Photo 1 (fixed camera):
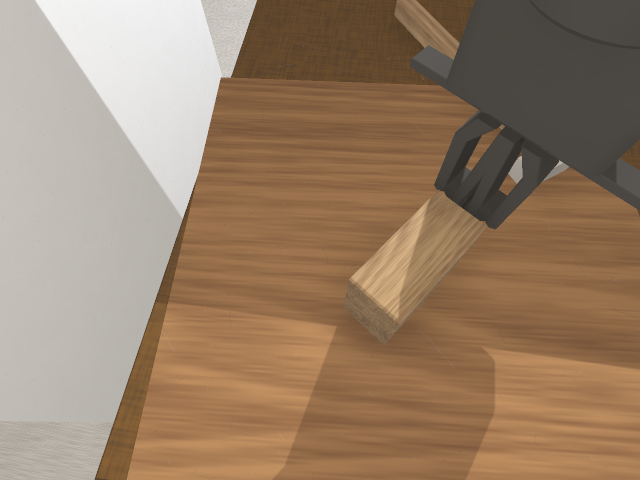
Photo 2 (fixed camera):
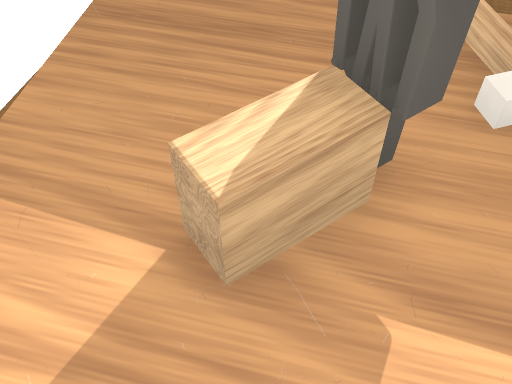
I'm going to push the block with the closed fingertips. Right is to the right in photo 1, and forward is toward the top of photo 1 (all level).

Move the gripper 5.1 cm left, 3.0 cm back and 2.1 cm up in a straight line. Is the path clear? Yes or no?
No
